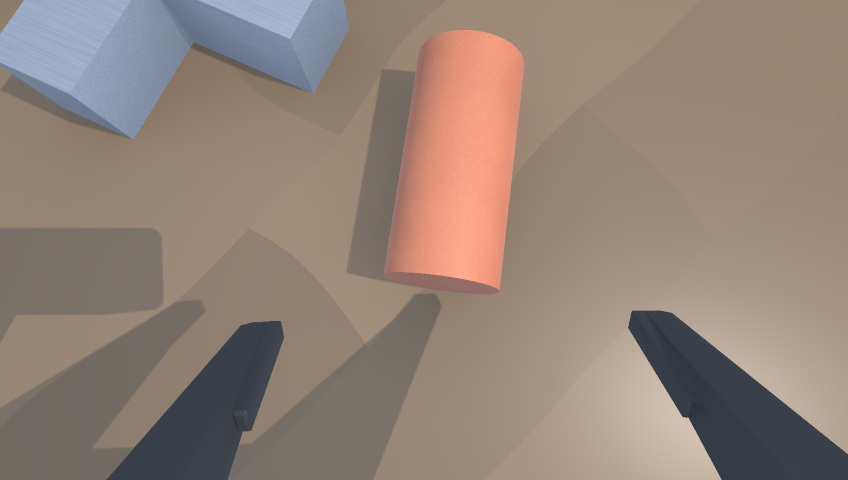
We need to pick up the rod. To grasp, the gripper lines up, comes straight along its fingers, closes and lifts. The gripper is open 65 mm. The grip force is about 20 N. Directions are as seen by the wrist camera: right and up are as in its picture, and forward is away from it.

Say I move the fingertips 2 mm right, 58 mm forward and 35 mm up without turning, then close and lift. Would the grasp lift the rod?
Yes.

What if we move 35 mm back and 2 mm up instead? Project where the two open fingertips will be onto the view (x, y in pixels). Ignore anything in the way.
(198, 362) and (751, 346)

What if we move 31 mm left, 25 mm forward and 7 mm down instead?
(179, 340) and (454, 332)

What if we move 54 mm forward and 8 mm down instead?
(334, 323) and (554, 316)

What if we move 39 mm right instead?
(493, 328) and (838, 318)
